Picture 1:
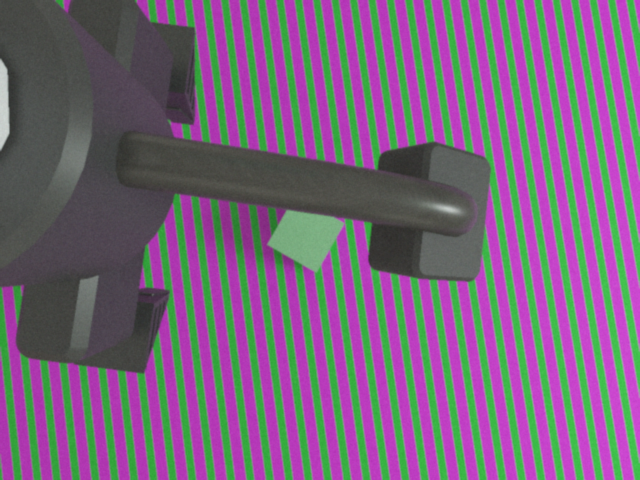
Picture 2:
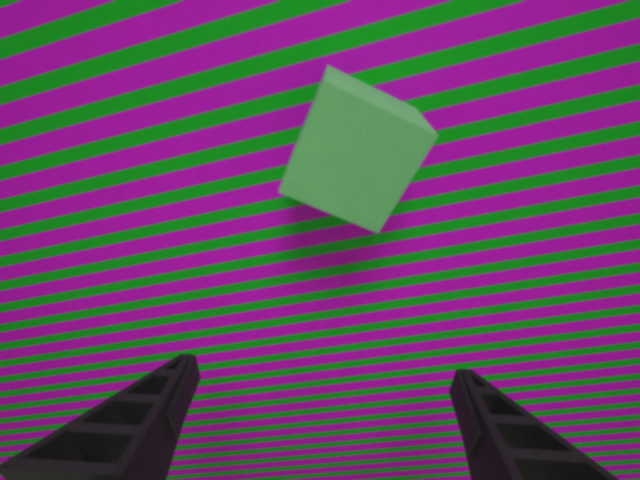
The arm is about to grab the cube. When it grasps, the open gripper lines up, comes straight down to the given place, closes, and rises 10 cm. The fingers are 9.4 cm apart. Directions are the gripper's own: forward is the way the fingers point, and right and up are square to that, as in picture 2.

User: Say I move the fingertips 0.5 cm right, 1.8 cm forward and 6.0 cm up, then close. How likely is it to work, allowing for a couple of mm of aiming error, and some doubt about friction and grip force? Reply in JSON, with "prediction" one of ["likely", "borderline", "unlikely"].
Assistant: {"prediction": "borderline"}
